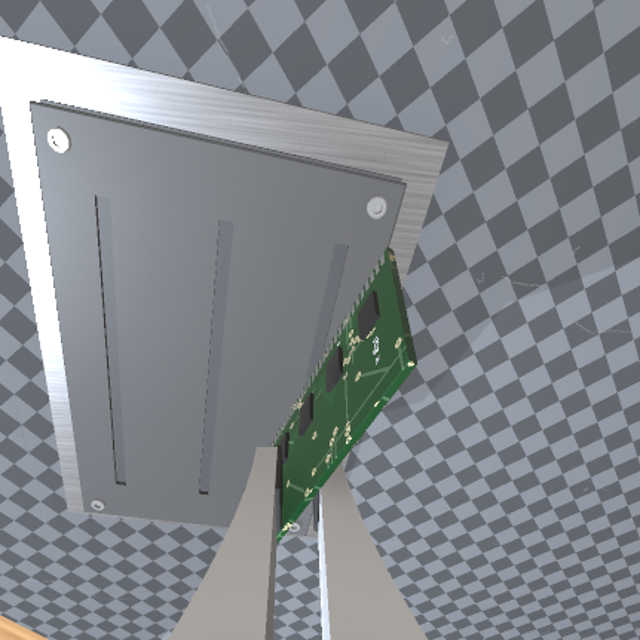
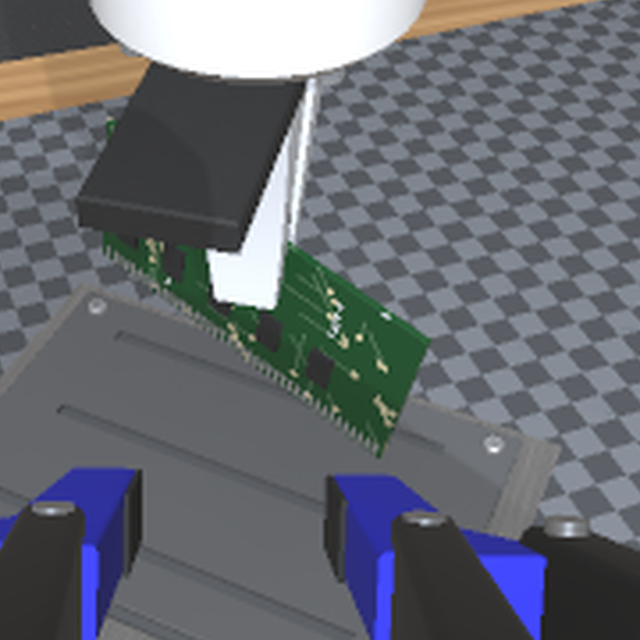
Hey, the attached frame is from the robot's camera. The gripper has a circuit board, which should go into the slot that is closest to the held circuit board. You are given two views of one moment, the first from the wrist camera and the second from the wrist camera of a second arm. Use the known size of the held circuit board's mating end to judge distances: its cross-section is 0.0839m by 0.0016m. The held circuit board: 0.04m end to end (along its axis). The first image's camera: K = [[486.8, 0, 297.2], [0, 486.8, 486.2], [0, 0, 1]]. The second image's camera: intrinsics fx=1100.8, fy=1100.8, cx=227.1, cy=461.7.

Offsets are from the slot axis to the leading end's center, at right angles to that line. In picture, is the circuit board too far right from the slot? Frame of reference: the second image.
No
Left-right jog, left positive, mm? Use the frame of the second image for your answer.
-9 mm
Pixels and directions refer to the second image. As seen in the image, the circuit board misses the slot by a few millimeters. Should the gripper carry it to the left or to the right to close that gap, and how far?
To the right, 9 mm
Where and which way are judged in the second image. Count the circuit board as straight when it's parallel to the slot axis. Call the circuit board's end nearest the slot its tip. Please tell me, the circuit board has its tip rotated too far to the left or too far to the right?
Too far to the left.
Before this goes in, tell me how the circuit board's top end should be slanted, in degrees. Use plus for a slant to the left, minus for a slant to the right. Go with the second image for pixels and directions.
+7°
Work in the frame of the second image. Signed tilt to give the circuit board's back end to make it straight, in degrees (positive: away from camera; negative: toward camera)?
+6°
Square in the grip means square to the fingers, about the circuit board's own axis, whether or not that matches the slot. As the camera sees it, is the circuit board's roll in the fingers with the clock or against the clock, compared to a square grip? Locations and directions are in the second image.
with the clock
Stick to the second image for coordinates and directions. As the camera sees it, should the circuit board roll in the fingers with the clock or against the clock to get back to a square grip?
against the clock
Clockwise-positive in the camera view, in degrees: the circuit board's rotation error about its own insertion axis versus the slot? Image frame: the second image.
14°
